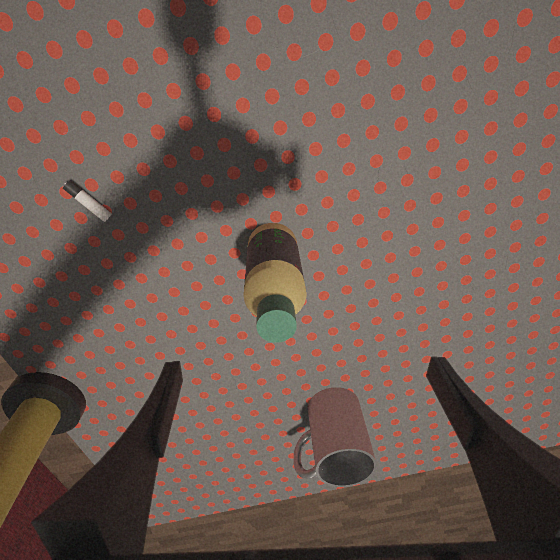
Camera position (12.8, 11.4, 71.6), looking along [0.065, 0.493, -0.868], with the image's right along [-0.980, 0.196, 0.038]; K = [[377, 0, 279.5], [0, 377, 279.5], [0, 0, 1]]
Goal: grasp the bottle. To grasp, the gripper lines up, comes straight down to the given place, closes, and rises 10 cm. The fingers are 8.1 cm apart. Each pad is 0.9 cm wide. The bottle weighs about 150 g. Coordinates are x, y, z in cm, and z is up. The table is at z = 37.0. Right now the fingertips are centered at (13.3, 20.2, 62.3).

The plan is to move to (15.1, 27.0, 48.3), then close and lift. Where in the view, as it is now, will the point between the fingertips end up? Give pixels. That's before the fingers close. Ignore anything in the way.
(279, 307)

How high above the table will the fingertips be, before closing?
11.3 cm

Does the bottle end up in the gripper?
Yes.
